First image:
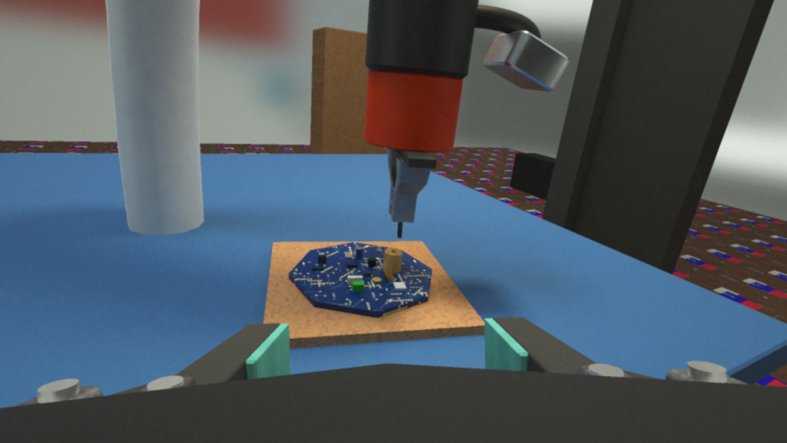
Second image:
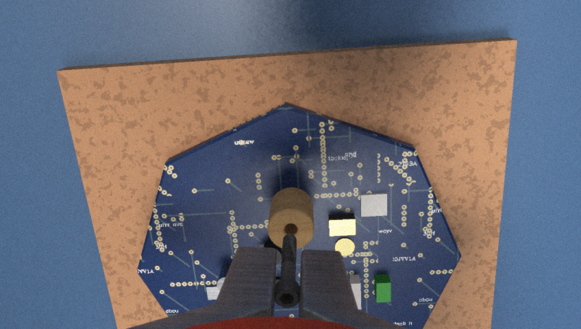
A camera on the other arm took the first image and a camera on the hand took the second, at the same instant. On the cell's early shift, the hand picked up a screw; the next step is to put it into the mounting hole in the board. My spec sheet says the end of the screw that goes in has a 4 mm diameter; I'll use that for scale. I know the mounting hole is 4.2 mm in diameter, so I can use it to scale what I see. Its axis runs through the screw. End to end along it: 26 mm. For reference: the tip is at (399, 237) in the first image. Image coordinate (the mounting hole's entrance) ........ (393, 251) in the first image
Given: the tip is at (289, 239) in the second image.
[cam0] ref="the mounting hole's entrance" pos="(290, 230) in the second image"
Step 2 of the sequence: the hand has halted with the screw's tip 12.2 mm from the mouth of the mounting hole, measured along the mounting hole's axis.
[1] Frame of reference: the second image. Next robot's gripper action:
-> Tilt the screw's back end 3° closer to the camera, pivoting on its tip. Shift the screw 3.6 mm farther from the camera. Then guide it straight in.
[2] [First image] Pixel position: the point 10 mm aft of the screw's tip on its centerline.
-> (400, 225)
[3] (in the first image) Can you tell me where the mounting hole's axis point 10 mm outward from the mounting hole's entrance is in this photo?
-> (394, 239)
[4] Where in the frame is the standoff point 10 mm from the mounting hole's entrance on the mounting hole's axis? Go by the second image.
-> (290, 246)
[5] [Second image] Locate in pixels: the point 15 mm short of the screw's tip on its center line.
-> (288, 271)
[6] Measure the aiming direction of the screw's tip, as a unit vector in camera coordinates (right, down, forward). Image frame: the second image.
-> [0.02, -0.40, 0.91]
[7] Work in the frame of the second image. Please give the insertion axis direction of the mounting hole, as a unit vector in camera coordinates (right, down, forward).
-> [0.02, -0.36, 0.93]
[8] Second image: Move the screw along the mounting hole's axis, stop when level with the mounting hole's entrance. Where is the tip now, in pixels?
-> (290, 219)
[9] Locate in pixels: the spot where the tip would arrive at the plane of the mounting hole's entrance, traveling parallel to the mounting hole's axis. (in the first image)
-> (398, 251)
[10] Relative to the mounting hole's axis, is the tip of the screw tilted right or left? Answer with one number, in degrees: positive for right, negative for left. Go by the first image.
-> 3
